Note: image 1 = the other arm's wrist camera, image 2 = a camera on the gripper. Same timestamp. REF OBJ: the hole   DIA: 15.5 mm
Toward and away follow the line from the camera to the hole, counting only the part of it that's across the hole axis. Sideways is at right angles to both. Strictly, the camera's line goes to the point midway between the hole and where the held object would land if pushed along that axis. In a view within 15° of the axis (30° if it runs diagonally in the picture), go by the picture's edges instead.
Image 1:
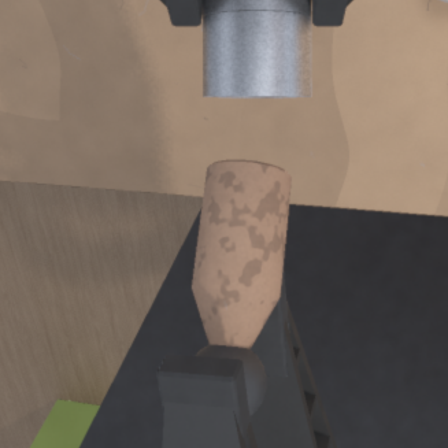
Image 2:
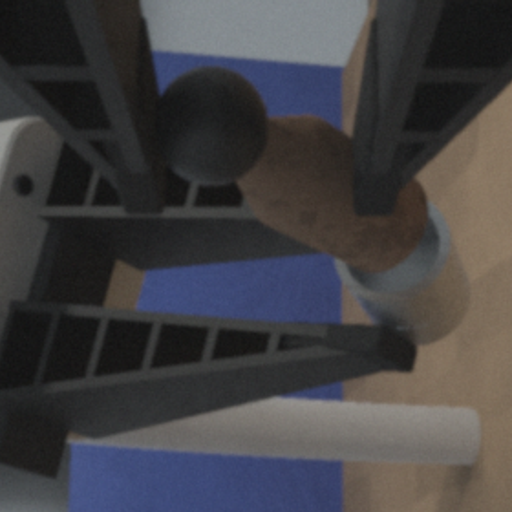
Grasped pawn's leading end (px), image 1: (249, 171)
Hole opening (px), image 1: (257, 97)
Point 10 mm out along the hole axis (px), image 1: (257, 154)
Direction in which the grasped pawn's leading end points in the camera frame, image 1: [0.10, -0.97, 0.24]
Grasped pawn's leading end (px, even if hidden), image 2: (385, 223)
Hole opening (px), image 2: (391, 246)
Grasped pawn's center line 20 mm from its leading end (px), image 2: (299, 175)
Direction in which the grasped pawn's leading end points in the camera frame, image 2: [0.65, 0.16, 0.74]
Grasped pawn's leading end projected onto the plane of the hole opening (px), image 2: (403, 256)
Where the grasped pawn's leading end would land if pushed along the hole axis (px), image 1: (249, 97)

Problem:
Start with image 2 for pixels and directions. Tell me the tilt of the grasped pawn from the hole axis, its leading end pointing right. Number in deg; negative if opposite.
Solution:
+20

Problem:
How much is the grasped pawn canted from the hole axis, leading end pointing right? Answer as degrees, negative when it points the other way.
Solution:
+20

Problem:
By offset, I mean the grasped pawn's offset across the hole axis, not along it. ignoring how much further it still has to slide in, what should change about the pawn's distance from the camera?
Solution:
make it farther

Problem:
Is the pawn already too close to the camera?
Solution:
Yes

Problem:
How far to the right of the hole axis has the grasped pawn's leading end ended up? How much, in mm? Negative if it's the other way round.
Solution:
+1

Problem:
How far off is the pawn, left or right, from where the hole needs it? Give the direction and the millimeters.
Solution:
1 mm right

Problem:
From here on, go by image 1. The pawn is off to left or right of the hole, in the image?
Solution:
Left

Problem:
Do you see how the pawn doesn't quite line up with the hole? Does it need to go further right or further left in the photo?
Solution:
It needs to go further right.
